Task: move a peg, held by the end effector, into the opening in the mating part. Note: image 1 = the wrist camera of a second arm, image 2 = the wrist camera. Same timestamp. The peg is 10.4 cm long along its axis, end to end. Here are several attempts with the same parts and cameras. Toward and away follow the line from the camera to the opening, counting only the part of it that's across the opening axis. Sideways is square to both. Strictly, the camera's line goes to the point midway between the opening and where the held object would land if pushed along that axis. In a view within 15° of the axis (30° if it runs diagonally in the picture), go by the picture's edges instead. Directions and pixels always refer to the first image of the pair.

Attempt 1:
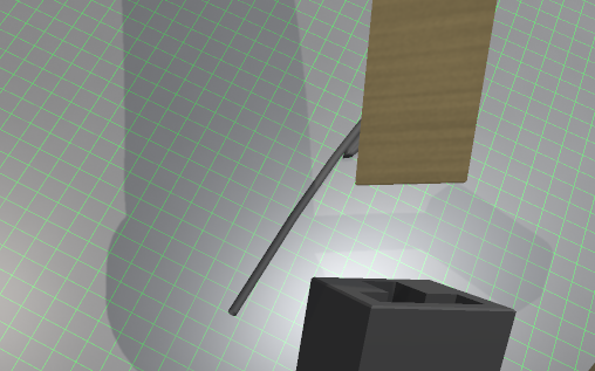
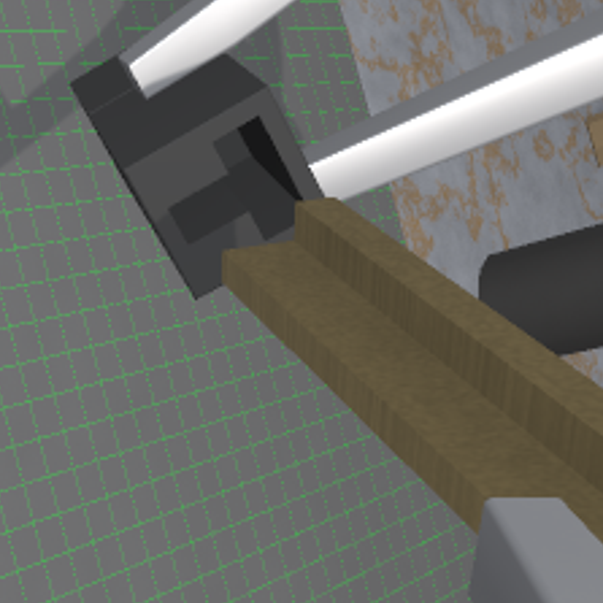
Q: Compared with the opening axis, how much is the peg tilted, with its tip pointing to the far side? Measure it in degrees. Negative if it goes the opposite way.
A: 10
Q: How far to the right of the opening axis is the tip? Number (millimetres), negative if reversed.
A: -3.5

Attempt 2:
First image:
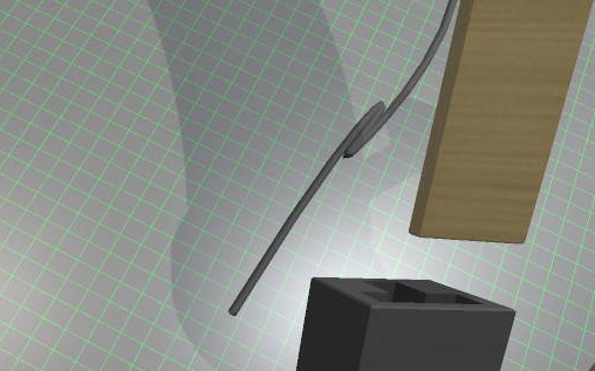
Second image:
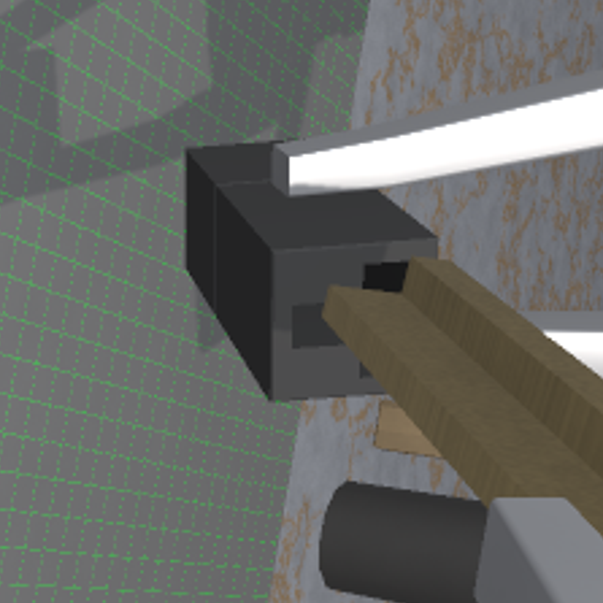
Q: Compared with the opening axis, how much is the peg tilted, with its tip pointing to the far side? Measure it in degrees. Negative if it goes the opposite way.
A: -1
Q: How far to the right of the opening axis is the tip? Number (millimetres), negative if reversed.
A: 5.9

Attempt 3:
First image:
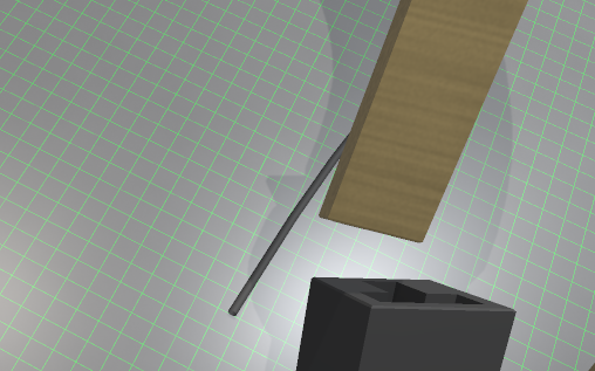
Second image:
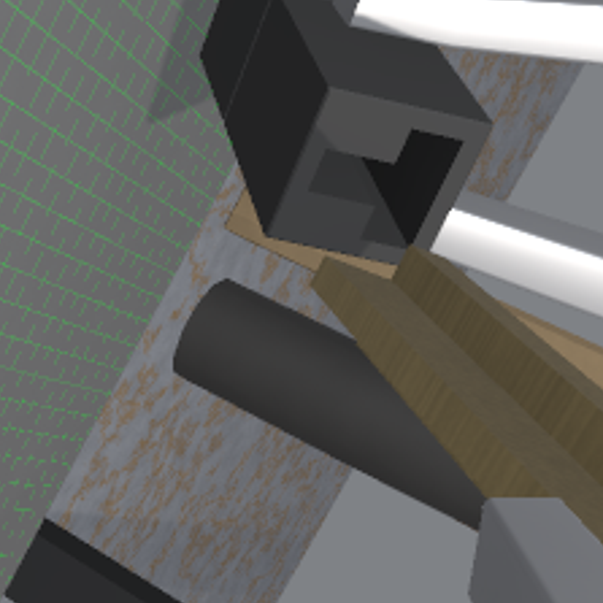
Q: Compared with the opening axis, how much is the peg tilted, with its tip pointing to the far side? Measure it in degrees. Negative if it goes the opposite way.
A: -7
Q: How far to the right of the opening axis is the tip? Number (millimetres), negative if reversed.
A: -10.2

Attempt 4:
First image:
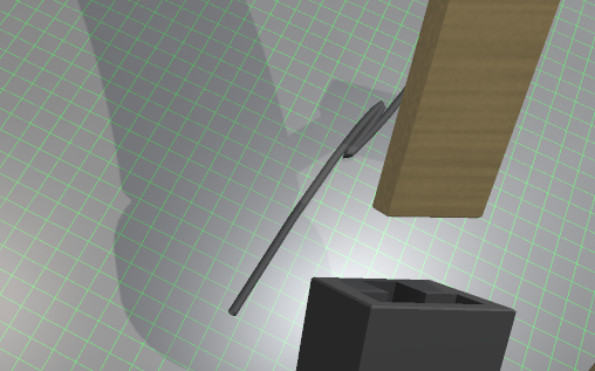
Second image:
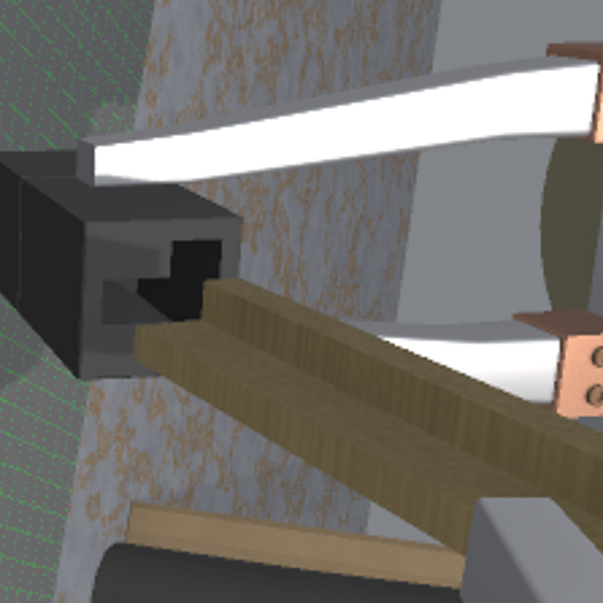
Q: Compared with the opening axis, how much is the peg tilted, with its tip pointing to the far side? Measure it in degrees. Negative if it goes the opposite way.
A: 9
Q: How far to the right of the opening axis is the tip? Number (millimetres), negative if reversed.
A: -2.1

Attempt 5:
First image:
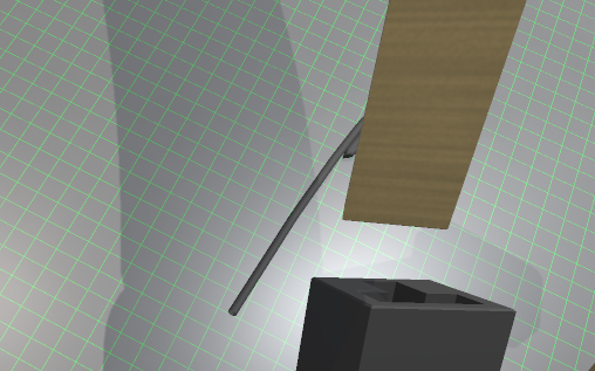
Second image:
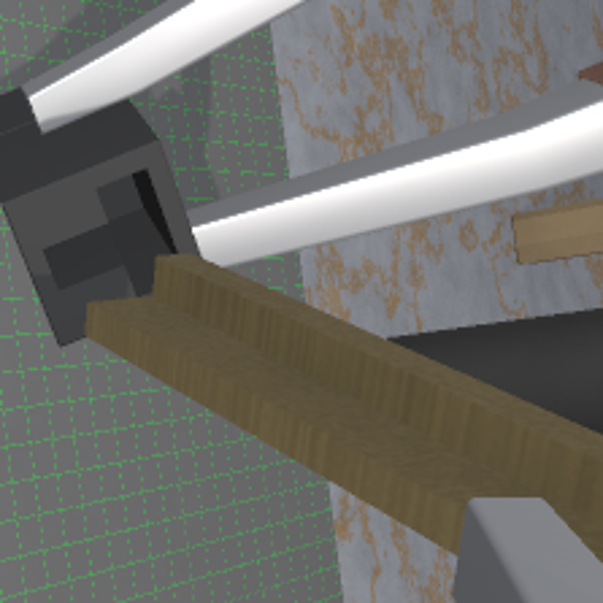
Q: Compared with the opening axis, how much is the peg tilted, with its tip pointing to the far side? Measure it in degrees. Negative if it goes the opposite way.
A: 23
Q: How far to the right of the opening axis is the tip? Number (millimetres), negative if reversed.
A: -4.8
